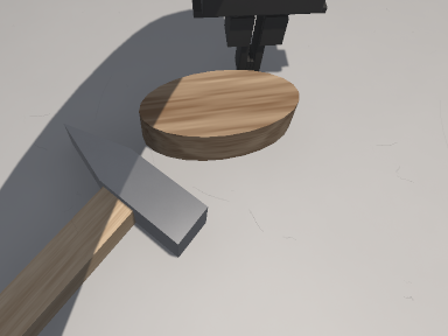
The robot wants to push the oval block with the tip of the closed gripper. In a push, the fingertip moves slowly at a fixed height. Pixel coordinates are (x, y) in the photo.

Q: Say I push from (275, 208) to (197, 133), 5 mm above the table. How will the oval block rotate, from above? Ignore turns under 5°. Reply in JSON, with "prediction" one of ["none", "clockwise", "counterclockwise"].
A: {"prediction": "clockwise"}
